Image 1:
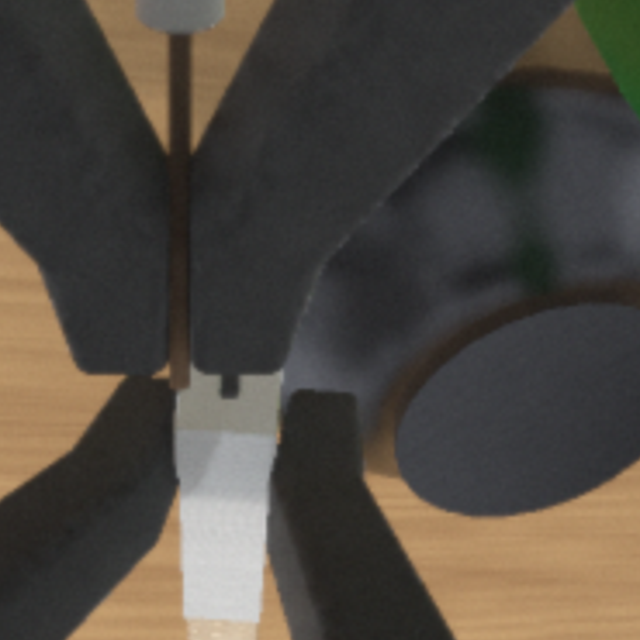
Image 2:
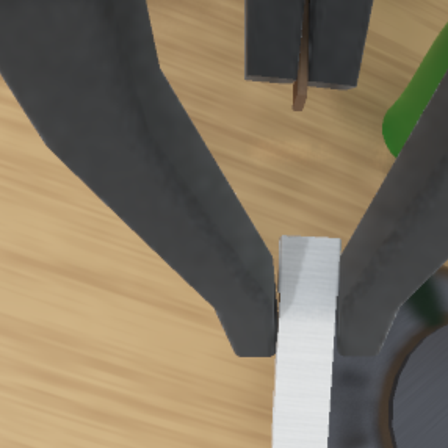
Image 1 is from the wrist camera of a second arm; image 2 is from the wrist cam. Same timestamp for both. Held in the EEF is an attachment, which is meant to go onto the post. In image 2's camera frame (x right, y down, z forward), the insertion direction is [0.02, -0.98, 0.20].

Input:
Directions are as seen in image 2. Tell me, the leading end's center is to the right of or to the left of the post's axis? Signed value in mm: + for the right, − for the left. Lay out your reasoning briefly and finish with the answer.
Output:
Leading end at (309, 237), post at (299, 103)
Gap along the axis ≈ 19.0 mm
Pushed straight on, it lands at (311, 154)
Its miss has a component of 12.7 px to the right
Scale that way ≈ 4.99 px/mm
Offset = 12.7 / 4.99 = 2.5 mm
So: 2.5

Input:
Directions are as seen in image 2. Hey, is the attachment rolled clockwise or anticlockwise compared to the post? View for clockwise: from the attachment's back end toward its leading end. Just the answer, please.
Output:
Anticlockwise

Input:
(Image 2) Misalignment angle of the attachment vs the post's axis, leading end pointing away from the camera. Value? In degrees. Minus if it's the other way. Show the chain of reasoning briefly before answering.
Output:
If it were straight, the attachment would be seen about 72° from end-on
It's seen about 89° from end-on
Its back end leans 89 - 72 = 17° further from the camera, so its leading end points nearer to the camera
So: -17

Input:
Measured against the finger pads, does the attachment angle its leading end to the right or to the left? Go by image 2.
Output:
Right

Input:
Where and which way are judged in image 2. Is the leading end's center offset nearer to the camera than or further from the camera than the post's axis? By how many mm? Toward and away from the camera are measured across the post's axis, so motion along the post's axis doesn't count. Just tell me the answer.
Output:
Further, 22.5 mm

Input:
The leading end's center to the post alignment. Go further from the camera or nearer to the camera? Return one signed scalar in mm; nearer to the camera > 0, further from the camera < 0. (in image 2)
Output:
22.5

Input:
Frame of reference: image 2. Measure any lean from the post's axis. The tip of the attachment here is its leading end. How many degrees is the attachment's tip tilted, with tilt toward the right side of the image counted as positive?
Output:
2°

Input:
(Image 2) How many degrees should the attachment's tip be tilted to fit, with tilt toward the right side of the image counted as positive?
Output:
-2°
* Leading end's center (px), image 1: (230, 374)
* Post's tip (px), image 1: (179, 368)
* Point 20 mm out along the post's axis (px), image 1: (179, 511)
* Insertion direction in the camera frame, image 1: [0.00, -0.80, -0.60]
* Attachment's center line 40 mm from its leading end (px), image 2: (298, 426)
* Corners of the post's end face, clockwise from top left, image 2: (297, 94), (307, 95), (302, 111), (291, 110)
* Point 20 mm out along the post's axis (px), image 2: (296, 202)
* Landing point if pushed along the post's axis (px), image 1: (234, 242)

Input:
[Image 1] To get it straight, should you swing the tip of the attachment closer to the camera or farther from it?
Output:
farther
